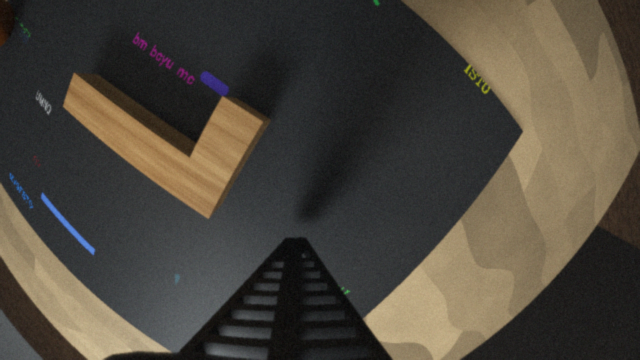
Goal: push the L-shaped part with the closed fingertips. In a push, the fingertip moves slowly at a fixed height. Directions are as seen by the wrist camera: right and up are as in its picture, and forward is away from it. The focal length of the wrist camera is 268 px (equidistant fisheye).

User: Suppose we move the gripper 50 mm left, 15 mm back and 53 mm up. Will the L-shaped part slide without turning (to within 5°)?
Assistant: No.

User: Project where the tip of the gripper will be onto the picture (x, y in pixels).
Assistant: (188, 131)
